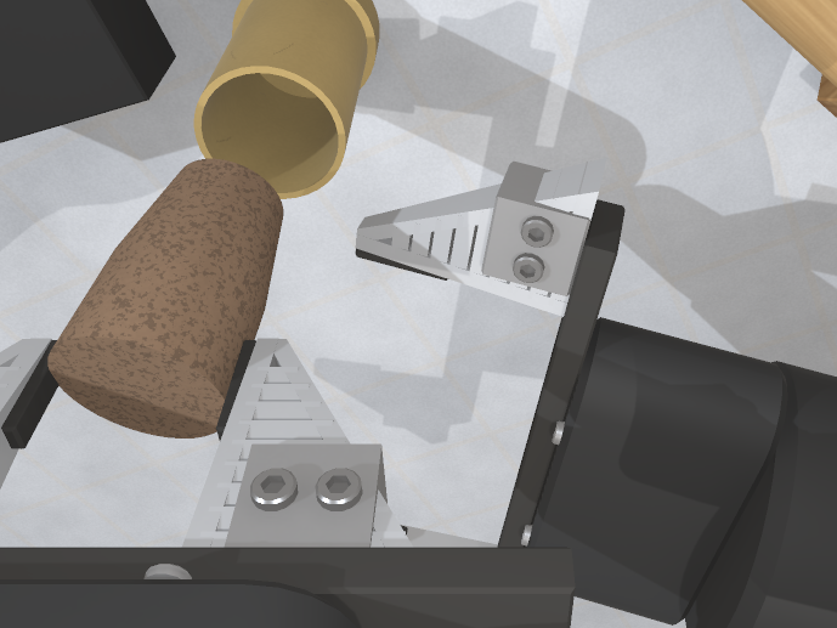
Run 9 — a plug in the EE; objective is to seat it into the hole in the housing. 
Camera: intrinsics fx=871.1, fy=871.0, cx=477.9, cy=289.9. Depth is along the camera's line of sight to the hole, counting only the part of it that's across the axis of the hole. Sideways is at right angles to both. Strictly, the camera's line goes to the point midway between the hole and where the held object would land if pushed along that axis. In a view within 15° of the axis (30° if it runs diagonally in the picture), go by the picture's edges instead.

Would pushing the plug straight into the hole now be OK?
No. Tilt the plug's rear end 3 deg right and 14 deg toward the camera, pivoting on its tip. Shift the plug 3 mm right and 6 mm toward the camera. Then push it straight in.
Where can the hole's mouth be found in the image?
x=270, y=136
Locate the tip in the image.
x=230, y=199
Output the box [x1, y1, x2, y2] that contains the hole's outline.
[201, 73, 338, 193]
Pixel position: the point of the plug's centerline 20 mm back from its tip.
x=191, y=282
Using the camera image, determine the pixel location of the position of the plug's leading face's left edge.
x=177, y=177
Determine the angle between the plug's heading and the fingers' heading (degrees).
15
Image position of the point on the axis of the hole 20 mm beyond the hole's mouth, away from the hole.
x=249, y=192
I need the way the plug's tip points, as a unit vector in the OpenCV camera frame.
[0.15, -0.76, 0.63]
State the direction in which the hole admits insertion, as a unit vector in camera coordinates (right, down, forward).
[0.00, -0.63, 0.77]
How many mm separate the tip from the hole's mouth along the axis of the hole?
16 mm
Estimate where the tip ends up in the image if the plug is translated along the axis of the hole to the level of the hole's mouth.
x=248, y=155
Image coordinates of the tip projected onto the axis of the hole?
x=254, y=179
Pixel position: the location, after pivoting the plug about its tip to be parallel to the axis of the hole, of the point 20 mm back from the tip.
x=203, y=266
